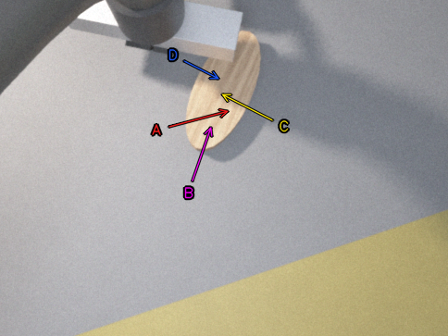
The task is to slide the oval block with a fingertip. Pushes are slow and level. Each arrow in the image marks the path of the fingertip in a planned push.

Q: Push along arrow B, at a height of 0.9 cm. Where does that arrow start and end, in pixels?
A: From (192, 181) to (210, 127)

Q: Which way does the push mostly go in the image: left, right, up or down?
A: up

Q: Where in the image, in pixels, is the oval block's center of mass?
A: (223, 91)

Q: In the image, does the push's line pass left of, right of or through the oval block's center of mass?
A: Through it

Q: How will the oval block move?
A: It slides along with almost no turn.
